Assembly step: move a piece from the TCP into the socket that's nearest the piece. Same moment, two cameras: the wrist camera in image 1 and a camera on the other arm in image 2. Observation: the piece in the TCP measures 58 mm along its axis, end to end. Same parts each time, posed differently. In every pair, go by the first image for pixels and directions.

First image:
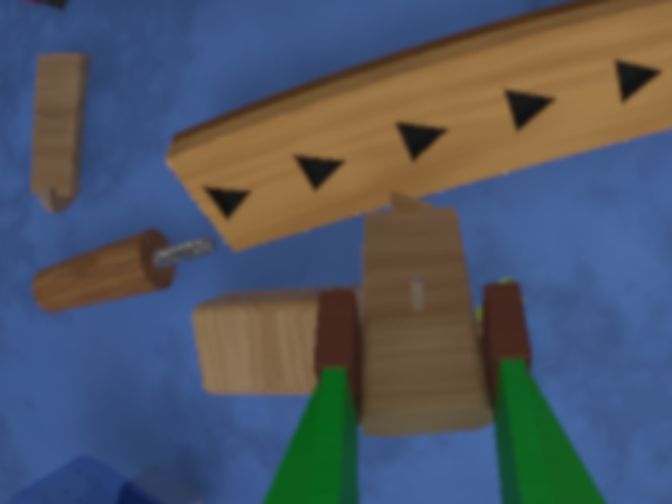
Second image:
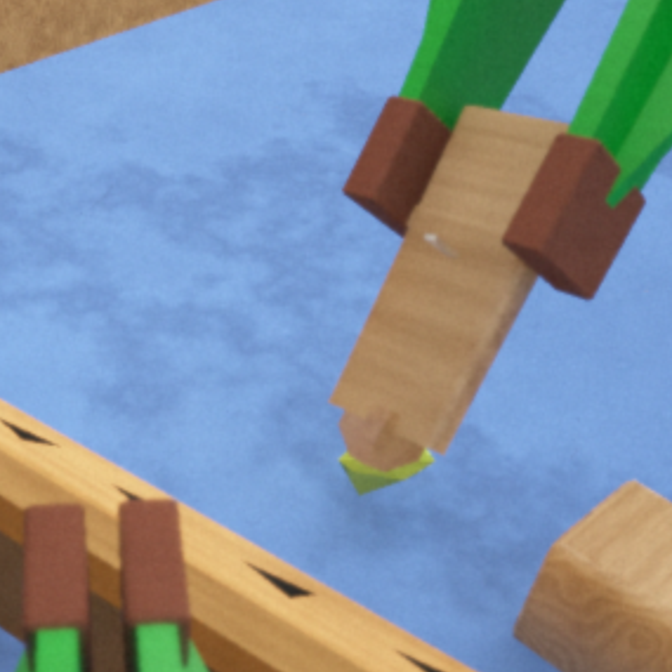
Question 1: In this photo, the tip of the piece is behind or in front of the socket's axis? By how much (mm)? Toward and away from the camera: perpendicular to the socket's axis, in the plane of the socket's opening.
0.9 mm behind

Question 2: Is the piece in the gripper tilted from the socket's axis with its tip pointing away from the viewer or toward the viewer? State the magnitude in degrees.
0.3° away

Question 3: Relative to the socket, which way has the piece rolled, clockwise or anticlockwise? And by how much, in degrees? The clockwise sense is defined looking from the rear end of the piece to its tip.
17.1° clockwise

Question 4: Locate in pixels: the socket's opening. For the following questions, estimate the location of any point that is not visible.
(418, 138)

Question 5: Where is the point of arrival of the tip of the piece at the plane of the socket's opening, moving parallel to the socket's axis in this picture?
(406, 141)

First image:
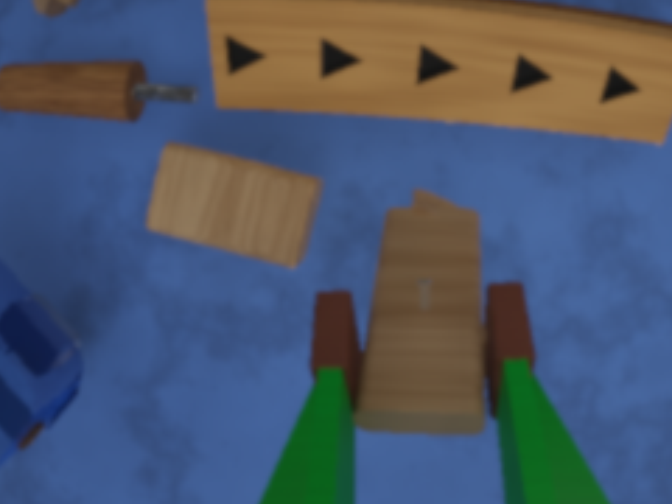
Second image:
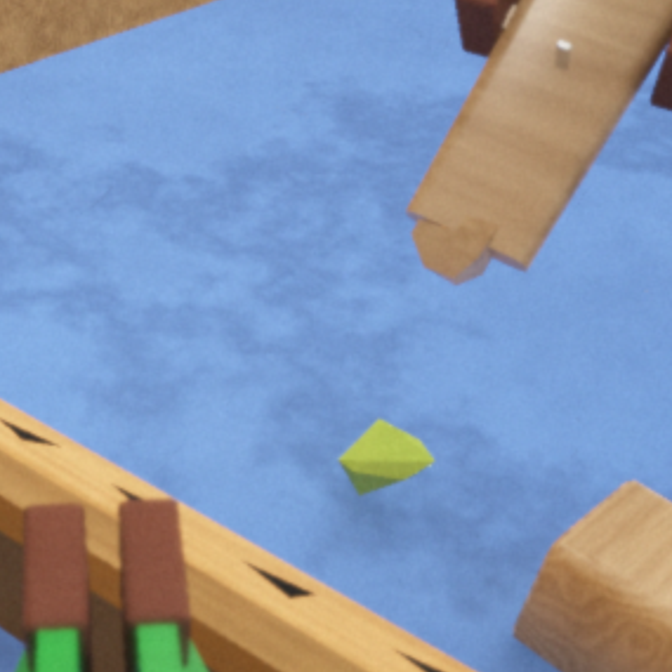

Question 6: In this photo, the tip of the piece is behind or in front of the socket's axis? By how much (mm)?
3.2 mm behind

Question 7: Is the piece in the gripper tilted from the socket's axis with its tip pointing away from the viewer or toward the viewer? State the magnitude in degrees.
0.1° toward

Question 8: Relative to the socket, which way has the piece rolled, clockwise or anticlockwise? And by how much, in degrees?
6.8° anticlockwise

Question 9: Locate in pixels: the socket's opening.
(432, 66)

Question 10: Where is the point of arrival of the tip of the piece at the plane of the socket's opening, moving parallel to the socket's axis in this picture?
(431, 75)

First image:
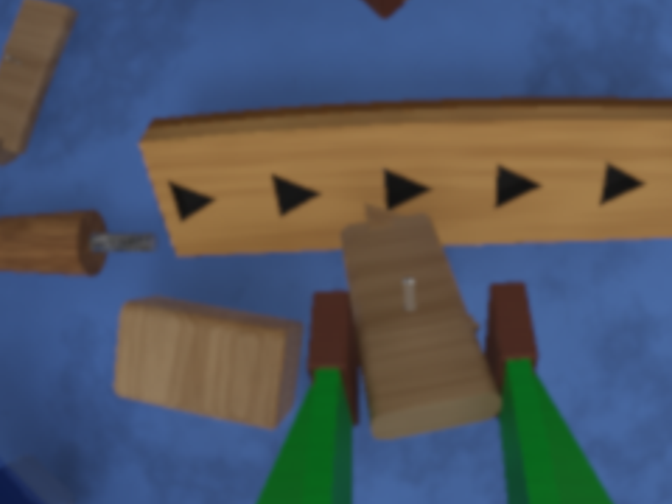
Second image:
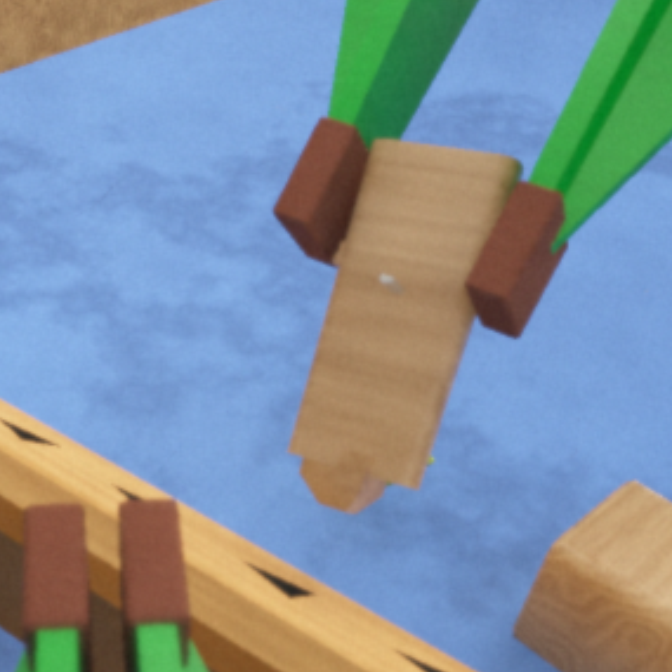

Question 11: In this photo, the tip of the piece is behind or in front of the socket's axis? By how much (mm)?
4.3 mm in front

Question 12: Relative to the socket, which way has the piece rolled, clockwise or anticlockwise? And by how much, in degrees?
0.0°

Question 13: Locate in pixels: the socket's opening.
(400, 190)

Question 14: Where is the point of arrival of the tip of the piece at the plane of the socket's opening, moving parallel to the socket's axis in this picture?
(383, 176)

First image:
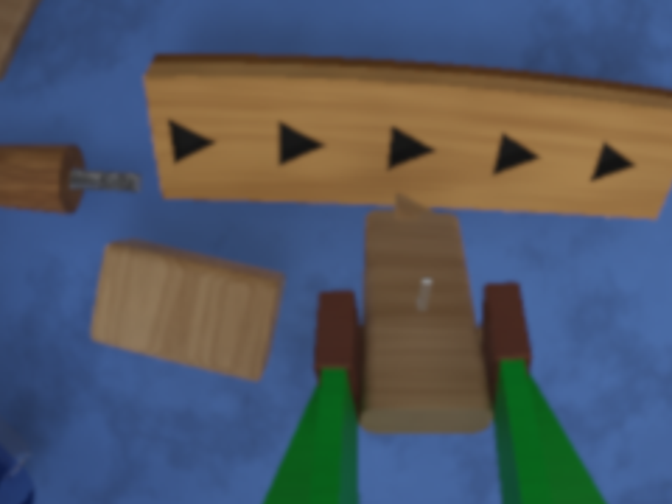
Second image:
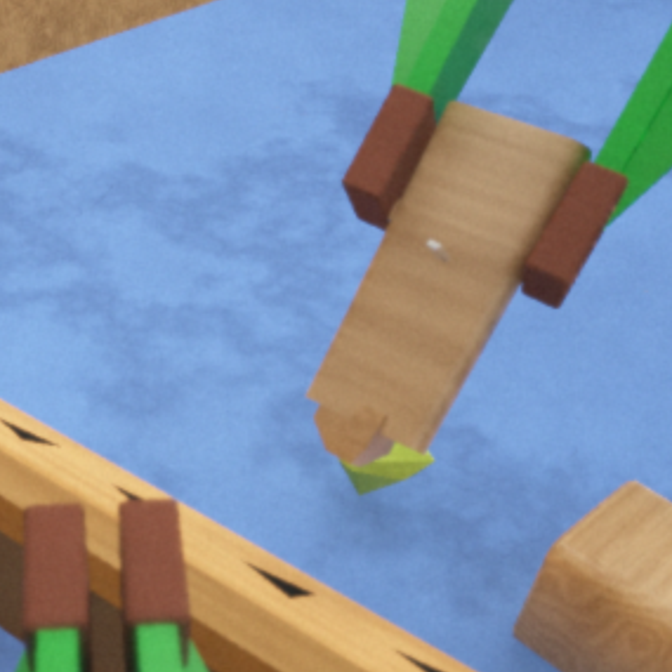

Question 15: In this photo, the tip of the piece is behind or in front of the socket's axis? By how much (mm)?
0.0 mm

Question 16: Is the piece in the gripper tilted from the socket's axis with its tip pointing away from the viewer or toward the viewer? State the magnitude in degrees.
0.0°

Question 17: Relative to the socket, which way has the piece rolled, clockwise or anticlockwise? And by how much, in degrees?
0.0°

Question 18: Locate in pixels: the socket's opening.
(405, 149)

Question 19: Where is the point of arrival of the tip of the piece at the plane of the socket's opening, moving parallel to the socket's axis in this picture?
(405, 148)
